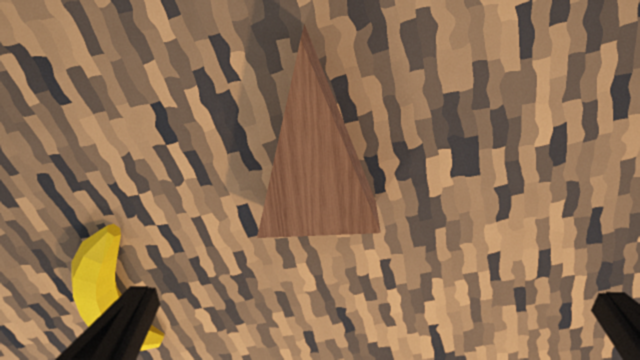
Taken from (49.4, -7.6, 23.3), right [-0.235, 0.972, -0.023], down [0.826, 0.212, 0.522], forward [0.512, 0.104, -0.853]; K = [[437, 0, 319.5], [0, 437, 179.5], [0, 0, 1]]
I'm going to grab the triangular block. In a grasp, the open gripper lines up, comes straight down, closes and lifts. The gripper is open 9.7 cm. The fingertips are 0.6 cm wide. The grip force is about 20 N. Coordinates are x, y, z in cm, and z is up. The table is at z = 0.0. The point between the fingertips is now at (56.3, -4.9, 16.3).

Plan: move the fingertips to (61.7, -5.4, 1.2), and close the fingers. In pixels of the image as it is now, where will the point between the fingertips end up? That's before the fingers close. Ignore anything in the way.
(315, 164)

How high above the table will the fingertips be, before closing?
1.2 cm

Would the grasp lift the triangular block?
Yes

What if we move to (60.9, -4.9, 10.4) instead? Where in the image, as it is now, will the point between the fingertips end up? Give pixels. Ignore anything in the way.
(326, 264)

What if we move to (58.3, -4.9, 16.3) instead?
(349, 353)

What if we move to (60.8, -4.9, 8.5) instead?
(327, 232)

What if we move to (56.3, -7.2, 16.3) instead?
(272, 278)

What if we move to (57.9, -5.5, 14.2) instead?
(330, 277)

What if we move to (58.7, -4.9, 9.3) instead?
(340, 205)

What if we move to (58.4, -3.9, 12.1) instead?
(372, 251)
